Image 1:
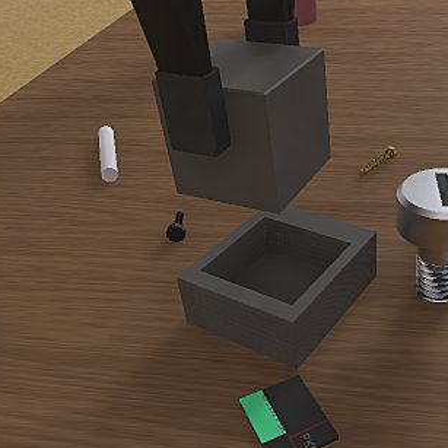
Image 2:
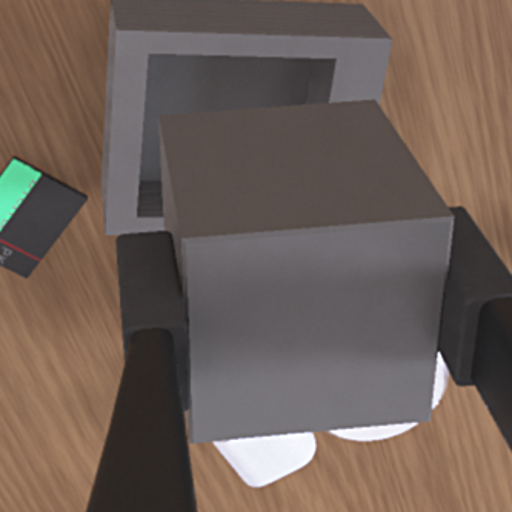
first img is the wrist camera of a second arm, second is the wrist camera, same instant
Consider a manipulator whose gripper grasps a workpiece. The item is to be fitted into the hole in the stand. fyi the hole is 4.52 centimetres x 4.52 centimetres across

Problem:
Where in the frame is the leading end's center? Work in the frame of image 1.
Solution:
[256, 176]
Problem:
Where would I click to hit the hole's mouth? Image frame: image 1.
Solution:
[277, 256]
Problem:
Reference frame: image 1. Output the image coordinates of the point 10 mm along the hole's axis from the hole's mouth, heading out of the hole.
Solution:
[275, 236]
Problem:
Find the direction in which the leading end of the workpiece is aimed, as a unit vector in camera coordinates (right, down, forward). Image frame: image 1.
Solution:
[0.05, 0.81, 0.58]
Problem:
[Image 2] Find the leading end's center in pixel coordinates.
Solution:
[266, 199]
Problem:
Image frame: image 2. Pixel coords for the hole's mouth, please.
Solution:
[233, 140]
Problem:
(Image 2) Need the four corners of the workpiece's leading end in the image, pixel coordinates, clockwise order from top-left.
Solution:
[161, 117], [370, 101], [359, 273], [170, 289]
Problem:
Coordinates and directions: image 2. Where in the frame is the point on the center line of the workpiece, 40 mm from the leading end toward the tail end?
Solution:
[308, 320]
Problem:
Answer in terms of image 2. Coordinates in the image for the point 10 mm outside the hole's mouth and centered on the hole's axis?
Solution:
[240, 160]
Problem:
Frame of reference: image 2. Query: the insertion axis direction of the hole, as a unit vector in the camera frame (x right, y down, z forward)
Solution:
[-0.09, -0.46, 0.89]
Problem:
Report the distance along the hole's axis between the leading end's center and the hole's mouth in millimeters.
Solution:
36.6 mm
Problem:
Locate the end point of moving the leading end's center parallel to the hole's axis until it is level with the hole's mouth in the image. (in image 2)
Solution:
[236, 119]
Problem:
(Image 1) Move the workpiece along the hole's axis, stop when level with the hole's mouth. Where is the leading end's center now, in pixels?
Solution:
[266, 252]
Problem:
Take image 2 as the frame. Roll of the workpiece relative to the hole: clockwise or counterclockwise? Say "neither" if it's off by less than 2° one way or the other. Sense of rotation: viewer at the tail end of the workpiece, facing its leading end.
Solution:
counterclockwise
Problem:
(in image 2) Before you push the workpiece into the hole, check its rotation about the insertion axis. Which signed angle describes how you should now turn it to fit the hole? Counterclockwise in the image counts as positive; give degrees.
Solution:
-6.6°
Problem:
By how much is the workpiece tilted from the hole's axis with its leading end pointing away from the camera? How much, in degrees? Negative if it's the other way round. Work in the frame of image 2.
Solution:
0.9
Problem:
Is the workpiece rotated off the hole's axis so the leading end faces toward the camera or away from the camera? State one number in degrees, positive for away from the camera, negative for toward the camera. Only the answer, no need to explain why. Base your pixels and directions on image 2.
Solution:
0.9
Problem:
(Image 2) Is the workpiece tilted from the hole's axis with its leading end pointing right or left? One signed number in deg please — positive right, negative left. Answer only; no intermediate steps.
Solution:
0.7
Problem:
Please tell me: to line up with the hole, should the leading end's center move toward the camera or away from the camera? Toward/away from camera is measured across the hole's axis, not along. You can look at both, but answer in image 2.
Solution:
away
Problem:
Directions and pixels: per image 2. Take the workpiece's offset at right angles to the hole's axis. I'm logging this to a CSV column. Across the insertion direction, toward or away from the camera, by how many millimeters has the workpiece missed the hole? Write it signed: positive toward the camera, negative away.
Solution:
5.2
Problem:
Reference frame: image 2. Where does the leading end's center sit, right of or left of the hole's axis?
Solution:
right
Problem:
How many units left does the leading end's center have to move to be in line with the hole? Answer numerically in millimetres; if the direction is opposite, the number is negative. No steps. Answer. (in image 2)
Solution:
2.4
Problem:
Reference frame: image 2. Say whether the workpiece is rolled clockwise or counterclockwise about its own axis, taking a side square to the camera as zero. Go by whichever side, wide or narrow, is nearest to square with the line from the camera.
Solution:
clockwise
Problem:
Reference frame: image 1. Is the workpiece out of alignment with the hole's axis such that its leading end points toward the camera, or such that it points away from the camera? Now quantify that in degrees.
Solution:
away, 0.4°
